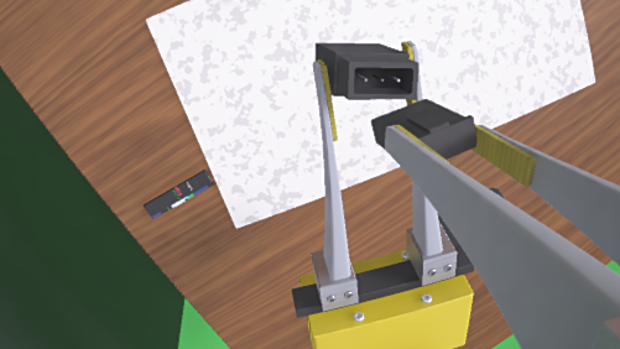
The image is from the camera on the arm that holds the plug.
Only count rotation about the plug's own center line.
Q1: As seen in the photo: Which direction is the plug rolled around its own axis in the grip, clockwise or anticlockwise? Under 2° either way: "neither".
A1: Anticlockwise
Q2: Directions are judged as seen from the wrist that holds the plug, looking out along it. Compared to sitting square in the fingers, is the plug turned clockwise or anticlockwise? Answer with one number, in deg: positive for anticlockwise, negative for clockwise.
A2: 19
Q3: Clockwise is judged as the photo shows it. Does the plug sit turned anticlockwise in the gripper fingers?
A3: Yes
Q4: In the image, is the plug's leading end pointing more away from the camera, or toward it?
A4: Away
